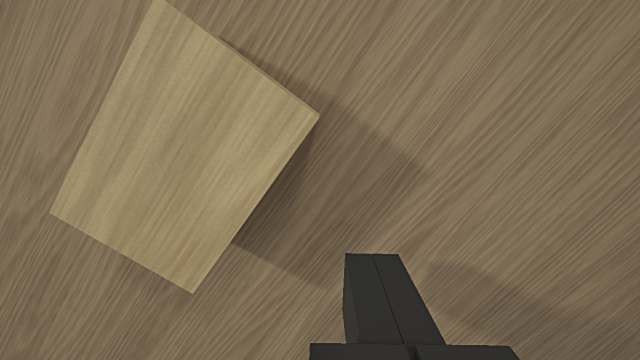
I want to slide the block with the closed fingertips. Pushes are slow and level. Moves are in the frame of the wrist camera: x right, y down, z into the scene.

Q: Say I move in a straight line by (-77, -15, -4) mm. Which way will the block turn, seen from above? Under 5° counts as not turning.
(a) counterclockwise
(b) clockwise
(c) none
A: b

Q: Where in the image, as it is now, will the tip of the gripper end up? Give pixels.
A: (154, 241)

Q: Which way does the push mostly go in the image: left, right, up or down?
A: left
